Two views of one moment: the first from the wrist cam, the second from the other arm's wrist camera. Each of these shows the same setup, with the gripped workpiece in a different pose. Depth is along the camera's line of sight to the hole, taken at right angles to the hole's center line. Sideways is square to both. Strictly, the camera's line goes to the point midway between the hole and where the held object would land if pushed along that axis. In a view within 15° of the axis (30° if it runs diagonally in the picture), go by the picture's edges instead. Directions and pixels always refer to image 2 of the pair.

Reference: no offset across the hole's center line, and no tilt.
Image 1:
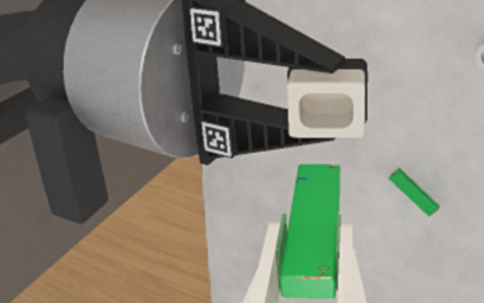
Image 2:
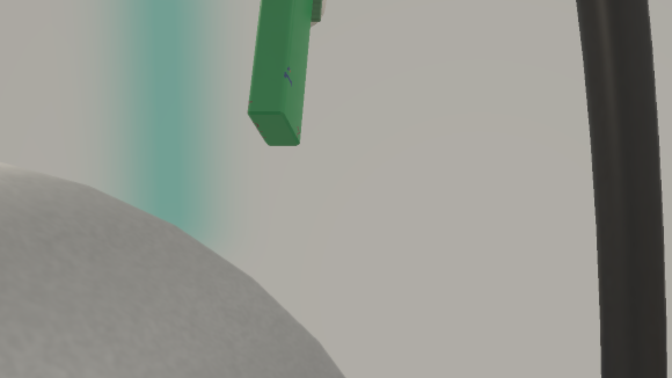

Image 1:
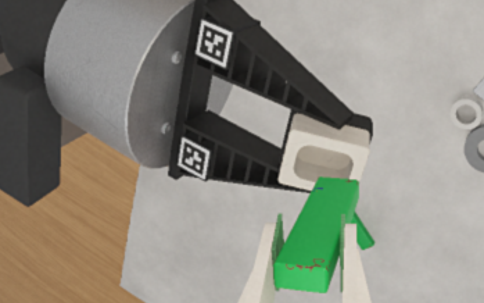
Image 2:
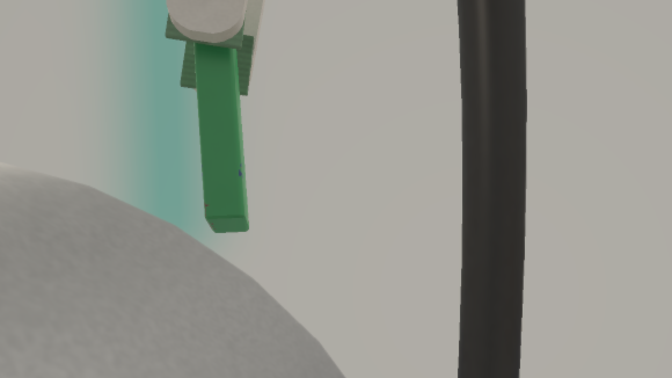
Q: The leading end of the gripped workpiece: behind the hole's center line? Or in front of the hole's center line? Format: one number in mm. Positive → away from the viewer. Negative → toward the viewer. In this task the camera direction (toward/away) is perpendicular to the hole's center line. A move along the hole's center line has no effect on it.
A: 8
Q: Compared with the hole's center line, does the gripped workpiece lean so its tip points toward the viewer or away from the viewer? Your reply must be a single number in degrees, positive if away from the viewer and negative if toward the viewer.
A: 7
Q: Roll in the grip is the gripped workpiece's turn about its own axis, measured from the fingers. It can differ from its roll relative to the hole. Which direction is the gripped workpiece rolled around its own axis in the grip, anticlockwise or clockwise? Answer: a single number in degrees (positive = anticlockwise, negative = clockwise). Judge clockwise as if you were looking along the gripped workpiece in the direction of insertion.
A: -1

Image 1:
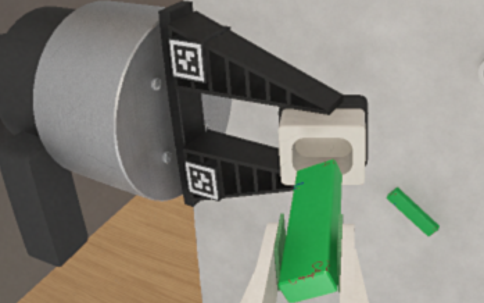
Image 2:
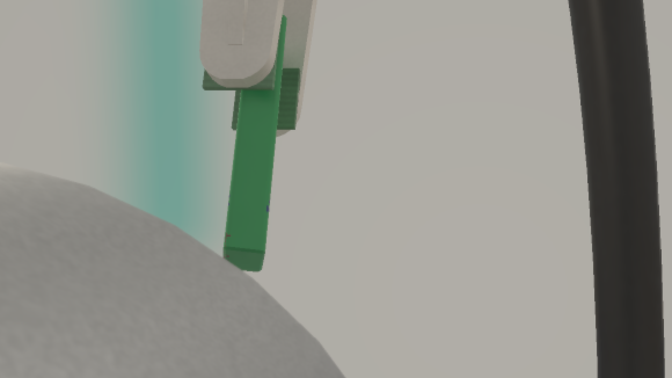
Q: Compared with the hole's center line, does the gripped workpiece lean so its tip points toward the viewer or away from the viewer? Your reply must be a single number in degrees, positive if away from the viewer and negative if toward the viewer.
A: 1
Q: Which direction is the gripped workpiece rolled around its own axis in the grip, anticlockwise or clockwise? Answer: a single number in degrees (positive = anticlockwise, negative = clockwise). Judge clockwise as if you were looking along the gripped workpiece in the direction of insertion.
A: 21
